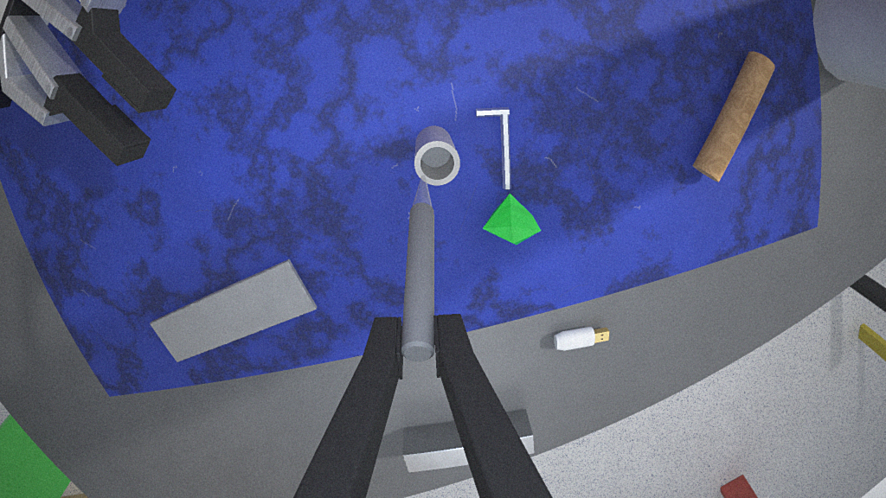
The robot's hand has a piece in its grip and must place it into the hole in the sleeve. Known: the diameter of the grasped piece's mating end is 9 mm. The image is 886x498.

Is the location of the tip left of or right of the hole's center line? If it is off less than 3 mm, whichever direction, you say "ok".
Left
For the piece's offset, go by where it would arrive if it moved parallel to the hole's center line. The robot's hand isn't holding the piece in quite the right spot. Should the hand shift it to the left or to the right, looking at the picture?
It should shift it to the right.
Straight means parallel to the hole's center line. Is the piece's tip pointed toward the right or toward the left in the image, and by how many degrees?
Toward the right, 1.6°
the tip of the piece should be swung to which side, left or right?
left
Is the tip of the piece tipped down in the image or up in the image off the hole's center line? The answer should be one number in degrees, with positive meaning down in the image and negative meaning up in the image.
-17.2
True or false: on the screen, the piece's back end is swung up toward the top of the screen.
False
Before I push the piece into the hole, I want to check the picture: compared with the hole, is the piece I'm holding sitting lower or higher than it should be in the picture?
lower
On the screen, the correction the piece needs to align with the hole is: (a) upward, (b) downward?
(a) upward
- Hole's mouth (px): (437, 163)
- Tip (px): (423, 176)
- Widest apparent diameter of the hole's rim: 34 px
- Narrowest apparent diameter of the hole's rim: 33 px
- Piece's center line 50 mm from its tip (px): (420, 246)
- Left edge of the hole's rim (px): (420, 163)
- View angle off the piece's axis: 30.8°
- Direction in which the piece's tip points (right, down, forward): [-0.01, -0.64, 0.77]
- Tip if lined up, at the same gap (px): (437, 164)
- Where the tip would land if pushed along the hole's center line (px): (423, 176)
